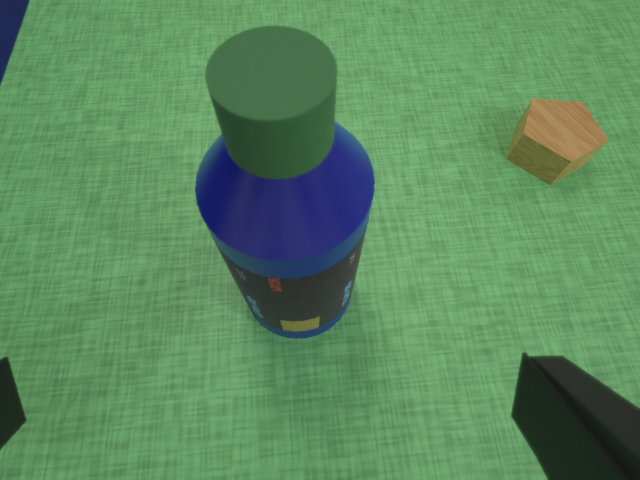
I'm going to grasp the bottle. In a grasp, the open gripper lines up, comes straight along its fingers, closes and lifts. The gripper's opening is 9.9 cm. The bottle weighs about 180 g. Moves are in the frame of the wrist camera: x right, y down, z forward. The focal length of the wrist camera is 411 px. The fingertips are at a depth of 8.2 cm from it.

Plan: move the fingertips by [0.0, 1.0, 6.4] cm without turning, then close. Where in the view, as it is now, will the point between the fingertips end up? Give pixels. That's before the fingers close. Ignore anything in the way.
[289, 349]

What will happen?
The fingers miss it, and close on air.
